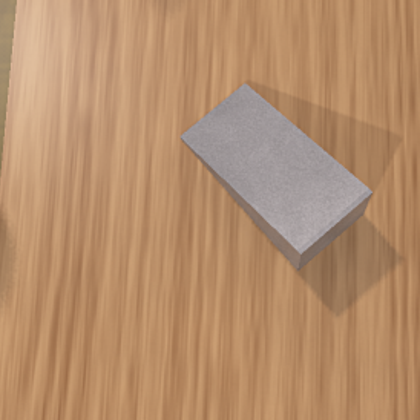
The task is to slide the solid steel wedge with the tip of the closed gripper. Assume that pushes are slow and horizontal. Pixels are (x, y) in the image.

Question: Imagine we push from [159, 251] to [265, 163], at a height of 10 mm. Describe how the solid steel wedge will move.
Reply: It slides, and turns clockwise by about 25° (seen from above).
